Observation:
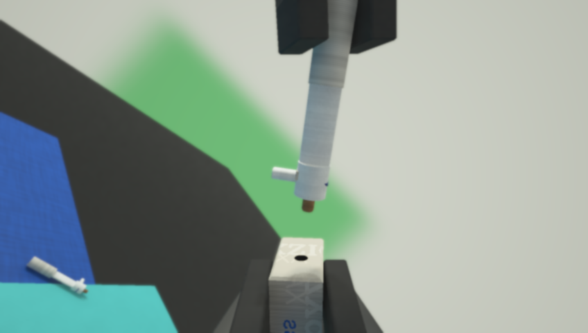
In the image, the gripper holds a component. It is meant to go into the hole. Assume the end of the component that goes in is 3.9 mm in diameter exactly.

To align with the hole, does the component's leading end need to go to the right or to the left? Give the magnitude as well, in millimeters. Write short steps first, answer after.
Leading end at (307, 210), hole at (301, 257)
Gap along the axis ≈ 16.7 mm
Pushed straight in, it lands at (306, 258)
Its miss has a component of 5.8 px to the right
Scale that way ≈ 3.0 px/mm
Offset = 5.8 / 3.0 = 1.9 mm
So: Left, 1.9 mm

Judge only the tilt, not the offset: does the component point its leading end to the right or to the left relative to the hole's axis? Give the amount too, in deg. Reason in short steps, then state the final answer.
Leading end at (307, 210)
50 mm back along its center line: (331, 45)
If it were straight, that would be at (308, 45)
The difference has a component of 22.8 px to the right
At about 3.51 px/mm, that's 22.8 / 3.51 = 6.5 mm
Its tail end leans asin(6.5 / 50) = 7° that way, so its leading end points to the left
So: Left, 7 degrees

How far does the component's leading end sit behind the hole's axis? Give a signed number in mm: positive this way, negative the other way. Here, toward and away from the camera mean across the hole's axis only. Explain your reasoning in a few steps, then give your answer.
Leading end at (307, 210), hole at (301, 257)
Gap along the axis ≈ 16.7 mm
Pushed straight in, it lands at (306, 258)
Its miss has a component of 0.4 px toward the viewer
Scale that way ≈ 1.38 px/mm
Offset = 0.4 / 1.38 = 0.3 mm
So: -0.3

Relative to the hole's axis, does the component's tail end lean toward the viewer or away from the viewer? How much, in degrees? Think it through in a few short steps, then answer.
If it were straight, the component would be seen about 72° from end-on
It's seen about 69° from end-on
Its tail end leans 72 - 69 = 3° toward the viewer, so its leading end points away from the viewer
So: Toward, 3 degrees

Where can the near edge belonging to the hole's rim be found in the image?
(301, 261)

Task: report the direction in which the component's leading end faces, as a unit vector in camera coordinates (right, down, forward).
[-0.13, 0.96, 0.27]

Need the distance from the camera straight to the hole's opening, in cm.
11.4 cm

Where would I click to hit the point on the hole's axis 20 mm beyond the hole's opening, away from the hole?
(301, 200)
